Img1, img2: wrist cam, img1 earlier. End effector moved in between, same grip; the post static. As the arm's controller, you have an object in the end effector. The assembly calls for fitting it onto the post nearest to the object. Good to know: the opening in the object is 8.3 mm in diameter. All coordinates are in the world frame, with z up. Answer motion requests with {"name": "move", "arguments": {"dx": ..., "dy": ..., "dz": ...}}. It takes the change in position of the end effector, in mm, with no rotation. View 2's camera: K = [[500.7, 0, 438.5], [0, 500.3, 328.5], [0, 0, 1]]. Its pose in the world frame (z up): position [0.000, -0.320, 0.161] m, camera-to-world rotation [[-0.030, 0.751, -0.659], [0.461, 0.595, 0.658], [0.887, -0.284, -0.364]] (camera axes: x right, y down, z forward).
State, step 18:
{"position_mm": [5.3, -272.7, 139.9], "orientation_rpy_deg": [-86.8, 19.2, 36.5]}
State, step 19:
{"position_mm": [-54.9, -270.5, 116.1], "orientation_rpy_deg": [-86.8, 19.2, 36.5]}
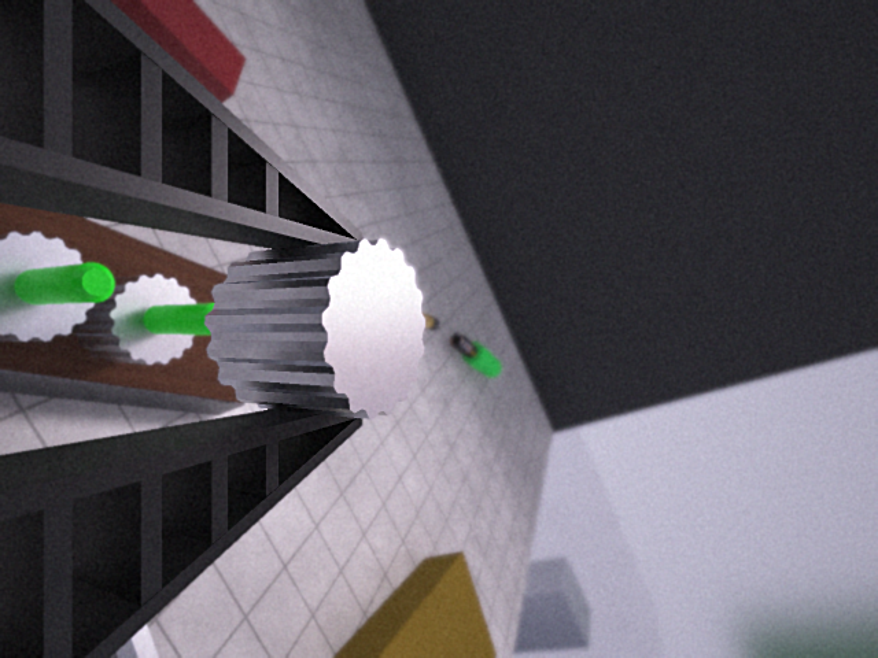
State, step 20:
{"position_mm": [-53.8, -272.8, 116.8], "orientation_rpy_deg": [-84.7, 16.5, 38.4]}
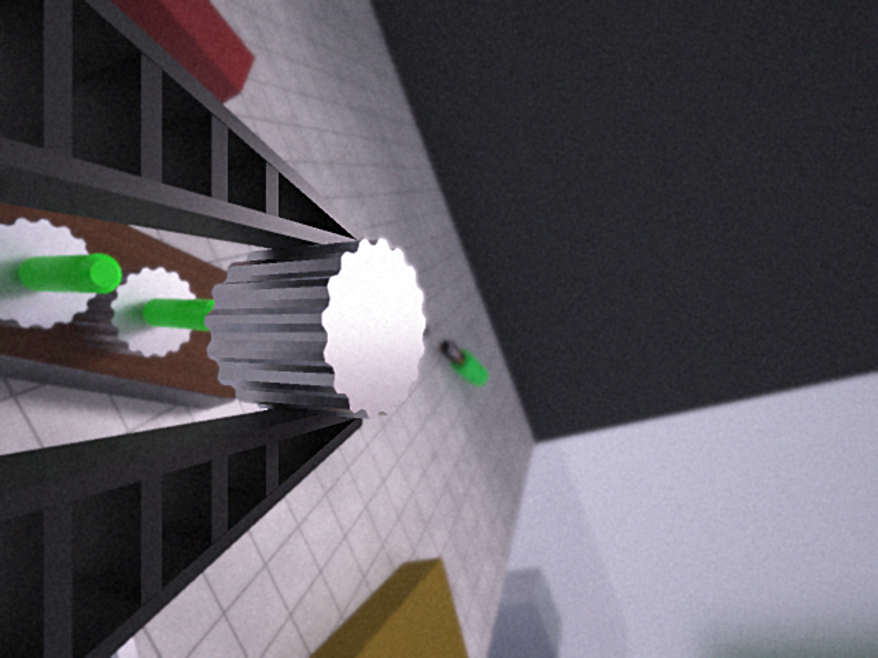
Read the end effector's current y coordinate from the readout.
-272.8
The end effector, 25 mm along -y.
{"name": "move", "arguments": {"dx": 0.0, "dy": -25.0, "dz": 0.0}}
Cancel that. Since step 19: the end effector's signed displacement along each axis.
[1.1, -2.3, 0.7]
